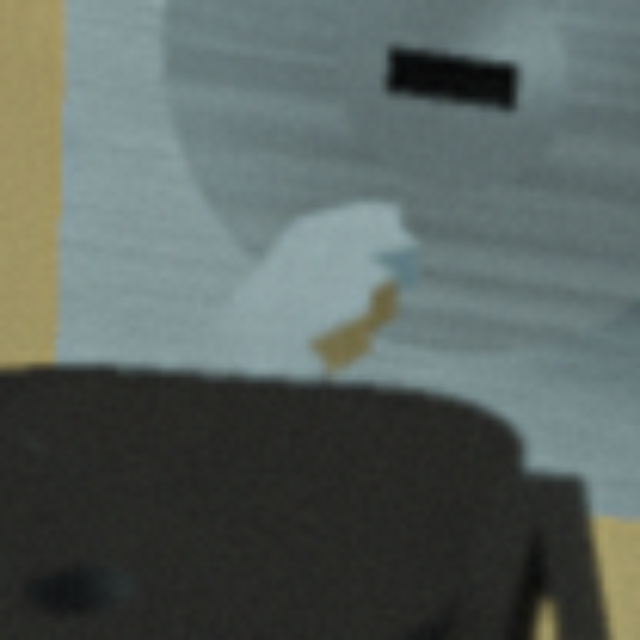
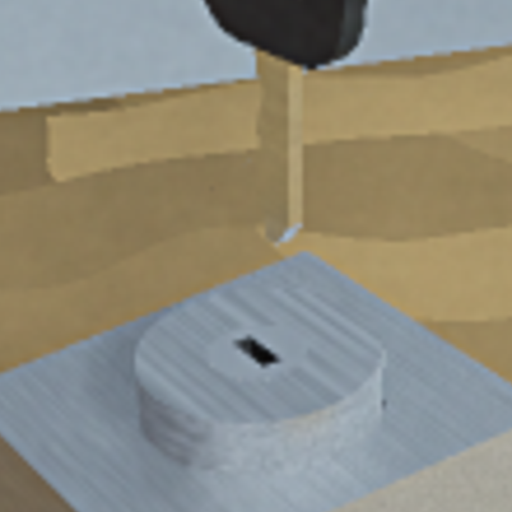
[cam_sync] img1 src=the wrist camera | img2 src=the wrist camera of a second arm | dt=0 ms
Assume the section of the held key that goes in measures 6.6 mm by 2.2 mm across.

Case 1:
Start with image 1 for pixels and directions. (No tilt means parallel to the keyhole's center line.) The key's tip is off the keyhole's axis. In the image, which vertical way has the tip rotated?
Up

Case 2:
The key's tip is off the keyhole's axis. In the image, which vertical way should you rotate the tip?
Down

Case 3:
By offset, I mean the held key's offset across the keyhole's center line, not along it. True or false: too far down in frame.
True

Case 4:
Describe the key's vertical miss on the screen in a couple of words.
Too far down
